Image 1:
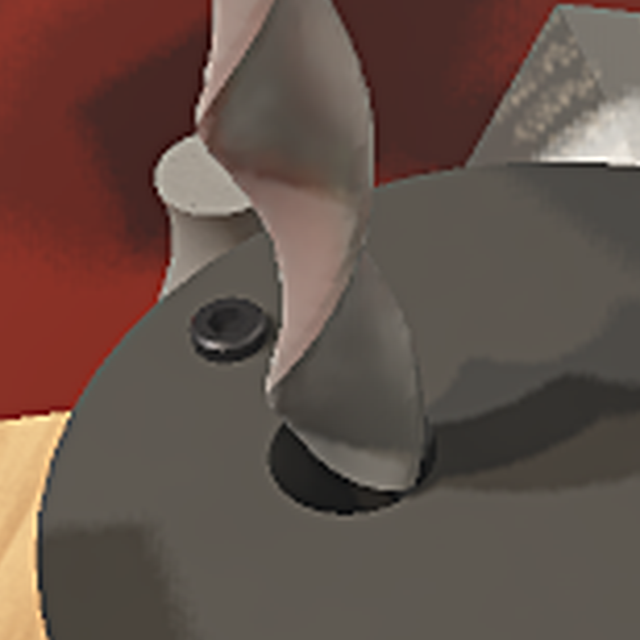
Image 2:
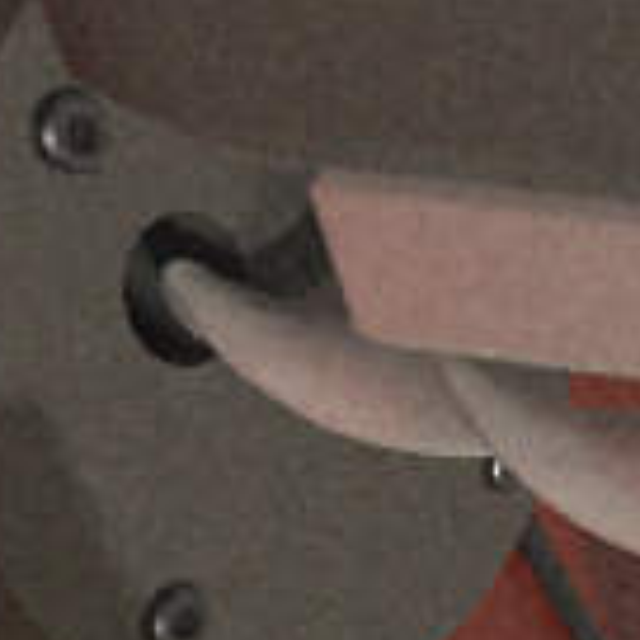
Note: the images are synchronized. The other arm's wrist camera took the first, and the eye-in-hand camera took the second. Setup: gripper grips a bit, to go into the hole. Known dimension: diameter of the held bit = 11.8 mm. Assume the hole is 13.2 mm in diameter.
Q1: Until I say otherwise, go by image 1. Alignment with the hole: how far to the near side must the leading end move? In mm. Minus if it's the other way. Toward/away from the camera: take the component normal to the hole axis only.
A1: -1

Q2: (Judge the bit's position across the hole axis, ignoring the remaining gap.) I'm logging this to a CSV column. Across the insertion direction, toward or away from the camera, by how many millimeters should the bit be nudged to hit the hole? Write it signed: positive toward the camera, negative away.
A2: -1

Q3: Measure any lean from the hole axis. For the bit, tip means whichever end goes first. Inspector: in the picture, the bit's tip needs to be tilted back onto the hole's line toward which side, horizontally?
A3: Left

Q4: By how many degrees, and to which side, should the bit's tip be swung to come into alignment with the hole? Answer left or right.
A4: 3 degrees, left

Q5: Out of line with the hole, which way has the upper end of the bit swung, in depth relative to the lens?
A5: Toward the lens

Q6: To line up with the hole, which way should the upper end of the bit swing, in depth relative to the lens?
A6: Away from the lens

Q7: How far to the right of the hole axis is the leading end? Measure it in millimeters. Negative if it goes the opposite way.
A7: 0
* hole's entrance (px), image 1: (352, 451)
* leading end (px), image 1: (356, 447)
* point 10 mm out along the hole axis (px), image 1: (341, 357)
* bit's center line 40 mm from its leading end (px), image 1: (278, 94)
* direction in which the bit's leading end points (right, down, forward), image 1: [0.12, 0.71, 0.69]
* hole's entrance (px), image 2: (187, 289)
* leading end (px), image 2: (208, 306)
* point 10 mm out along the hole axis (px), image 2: (281, 307)
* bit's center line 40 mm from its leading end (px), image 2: (587, 454)
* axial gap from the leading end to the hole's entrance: 2 mm
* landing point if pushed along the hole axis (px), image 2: (193, 303)
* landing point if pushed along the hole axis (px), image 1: (358, 462)
